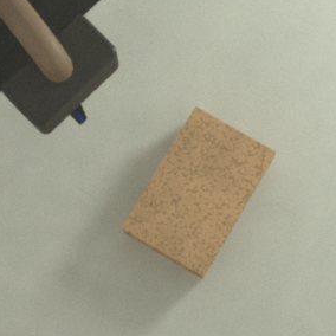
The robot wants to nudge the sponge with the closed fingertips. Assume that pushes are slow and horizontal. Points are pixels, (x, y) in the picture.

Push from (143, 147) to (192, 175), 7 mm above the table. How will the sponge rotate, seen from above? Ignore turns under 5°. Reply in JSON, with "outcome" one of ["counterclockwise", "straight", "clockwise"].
{"outcome": "clockwise"}
